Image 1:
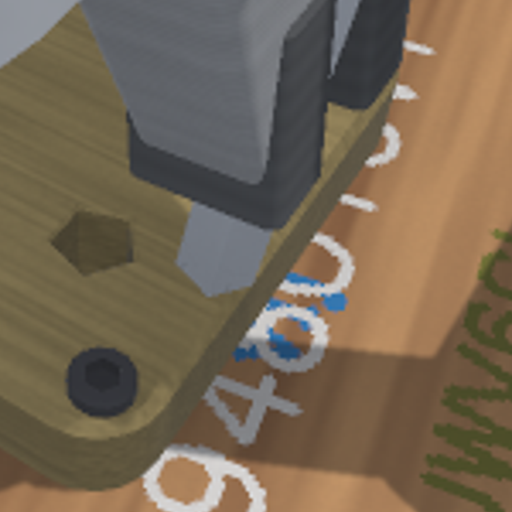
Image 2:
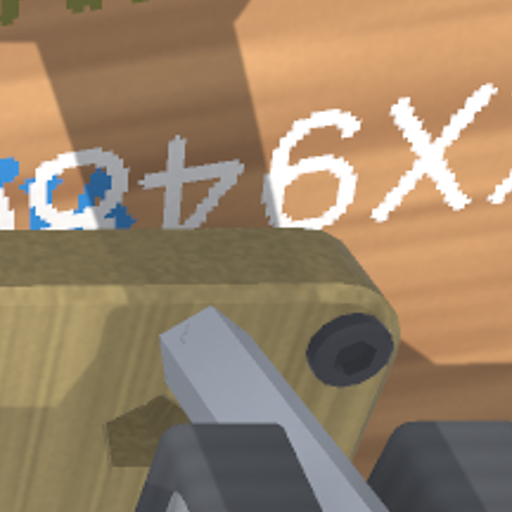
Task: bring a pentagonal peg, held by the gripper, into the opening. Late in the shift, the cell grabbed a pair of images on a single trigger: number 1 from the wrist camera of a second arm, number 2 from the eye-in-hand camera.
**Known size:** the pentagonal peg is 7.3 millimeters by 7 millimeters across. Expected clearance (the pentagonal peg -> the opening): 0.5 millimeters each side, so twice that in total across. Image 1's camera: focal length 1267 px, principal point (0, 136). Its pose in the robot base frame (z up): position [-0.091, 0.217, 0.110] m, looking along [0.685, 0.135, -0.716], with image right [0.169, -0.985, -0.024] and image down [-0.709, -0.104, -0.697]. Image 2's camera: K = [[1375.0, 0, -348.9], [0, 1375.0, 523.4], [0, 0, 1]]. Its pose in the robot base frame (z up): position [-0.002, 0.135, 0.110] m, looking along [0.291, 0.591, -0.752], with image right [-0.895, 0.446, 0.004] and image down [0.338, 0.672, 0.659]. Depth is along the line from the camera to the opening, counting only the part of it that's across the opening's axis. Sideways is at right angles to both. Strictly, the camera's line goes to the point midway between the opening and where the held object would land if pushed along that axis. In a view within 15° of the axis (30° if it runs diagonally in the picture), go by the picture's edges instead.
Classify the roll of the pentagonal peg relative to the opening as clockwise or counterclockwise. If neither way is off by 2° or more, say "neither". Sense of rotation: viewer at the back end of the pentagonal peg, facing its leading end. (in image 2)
neither

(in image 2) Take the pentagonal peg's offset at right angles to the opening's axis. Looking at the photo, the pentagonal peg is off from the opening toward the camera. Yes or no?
Yes

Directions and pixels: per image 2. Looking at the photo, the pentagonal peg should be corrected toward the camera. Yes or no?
No

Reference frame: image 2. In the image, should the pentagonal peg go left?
Yes

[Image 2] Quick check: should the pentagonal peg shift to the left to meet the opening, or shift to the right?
It should shift to the left.

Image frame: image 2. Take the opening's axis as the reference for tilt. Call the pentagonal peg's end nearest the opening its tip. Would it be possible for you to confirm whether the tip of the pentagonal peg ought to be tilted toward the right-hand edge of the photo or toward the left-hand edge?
It ought to be tilted toward the right-hand edge.

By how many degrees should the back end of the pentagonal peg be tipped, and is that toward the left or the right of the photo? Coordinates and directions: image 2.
4°, toward the left.

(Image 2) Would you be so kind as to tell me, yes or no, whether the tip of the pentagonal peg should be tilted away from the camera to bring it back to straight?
No
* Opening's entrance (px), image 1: (95, 238)
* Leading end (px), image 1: (215, 266)
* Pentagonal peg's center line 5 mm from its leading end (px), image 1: (226, 234)
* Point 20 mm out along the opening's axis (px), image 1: (102, 95)
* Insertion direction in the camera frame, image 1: [0.02, 0.70, 0.72]
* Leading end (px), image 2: (199, 346)
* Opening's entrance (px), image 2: (151, 438)
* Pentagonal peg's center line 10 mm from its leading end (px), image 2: (244, 408)
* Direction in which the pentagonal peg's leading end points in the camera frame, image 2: [-0.01, -0.57, 0.82]
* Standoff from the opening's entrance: 4.6 mm
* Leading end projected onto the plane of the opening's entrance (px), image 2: (183, 316)
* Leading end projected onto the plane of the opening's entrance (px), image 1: (211, 295)
